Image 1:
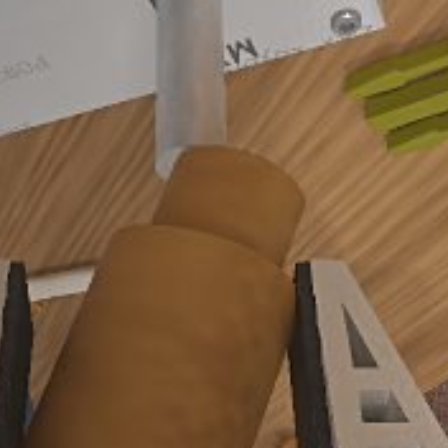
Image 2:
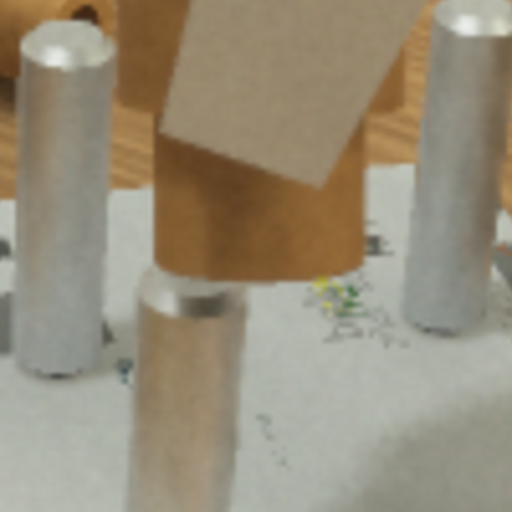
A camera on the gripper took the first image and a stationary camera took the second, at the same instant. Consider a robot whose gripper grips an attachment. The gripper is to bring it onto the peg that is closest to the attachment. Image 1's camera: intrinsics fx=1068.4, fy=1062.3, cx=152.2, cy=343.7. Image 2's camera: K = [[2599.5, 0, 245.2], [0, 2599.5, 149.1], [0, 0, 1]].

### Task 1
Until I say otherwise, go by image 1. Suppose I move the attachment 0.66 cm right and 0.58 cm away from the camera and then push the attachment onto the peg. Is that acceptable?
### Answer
No. That move goes the wrong way. Swing the attachment's back end 20.6 degrees right and 4.8 degrees toward the camera, pivoting on its leading end. Move the attachment 0.66 cm left and 0.58 cm away from the camera. Then guide it straight on.
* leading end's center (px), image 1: [240, 184]
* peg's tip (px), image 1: [191, 174]
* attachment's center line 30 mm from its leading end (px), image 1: [161, 385]
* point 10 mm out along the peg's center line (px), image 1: [192, 235]
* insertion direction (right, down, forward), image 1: [0.00, -0.90, 0.43]
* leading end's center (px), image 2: [258, 263]
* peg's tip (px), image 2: [193, 275]
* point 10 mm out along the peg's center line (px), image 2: [200, 178]
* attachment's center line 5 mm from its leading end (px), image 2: [258, 206]
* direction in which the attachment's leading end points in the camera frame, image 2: [0.00, 0.99, 0.14]
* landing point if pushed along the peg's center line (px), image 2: [253, 320]
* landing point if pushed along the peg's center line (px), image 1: [238, 148]
